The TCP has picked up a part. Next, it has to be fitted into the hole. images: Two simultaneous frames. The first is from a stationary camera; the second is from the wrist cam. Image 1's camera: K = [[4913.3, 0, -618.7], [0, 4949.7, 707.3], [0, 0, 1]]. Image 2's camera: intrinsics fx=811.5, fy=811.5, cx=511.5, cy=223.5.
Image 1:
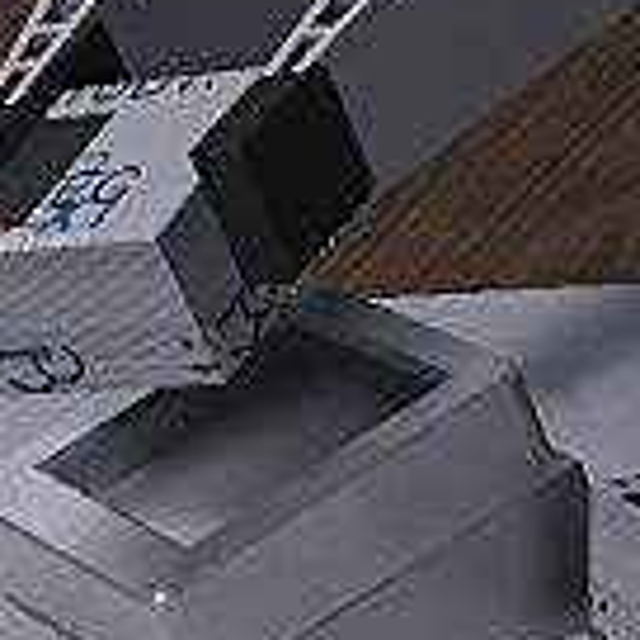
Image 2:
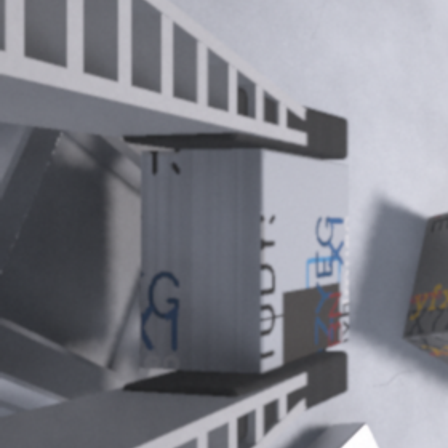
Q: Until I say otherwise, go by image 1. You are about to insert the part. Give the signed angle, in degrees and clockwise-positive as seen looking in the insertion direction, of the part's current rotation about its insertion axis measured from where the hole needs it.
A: -28°
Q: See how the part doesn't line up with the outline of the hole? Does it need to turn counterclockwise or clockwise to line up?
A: clockwise
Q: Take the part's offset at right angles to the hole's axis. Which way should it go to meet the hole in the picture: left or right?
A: Right
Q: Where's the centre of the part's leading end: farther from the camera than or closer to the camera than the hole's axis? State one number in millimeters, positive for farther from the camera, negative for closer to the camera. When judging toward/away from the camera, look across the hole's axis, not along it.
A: -0.6
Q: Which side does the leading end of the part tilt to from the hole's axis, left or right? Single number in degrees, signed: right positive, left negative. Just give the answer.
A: +3
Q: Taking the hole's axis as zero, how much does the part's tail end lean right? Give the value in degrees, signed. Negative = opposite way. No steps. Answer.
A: -3
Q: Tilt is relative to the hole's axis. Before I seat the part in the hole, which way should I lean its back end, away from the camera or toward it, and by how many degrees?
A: Away from the camera, by 2 degrees.
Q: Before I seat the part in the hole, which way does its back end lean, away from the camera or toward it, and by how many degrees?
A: Toward the camera, by 2 degrees.
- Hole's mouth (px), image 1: (238, 422)
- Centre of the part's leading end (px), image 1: (179, 303)
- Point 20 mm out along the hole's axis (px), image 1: (182, 292)
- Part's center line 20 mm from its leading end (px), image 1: (116, 175)
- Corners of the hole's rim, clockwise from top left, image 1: (45, 464), (287, 311), (441, 378), (187, 540)
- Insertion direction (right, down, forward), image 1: [0.43, 0.80, 0.41]
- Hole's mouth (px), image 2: (111, 253)
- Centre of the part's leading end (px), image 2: (200, 255)
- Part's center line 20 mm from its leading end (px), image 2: (299, 256)
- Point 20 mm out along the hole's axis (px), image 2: (201, 253)
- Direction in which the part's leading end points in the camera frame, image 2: [-0.98, 0.00, 0.19]
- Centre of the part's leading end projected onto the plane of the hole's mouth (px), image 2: (115, 254)
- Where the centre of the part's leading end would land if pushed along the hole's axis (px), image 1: (232, 427)
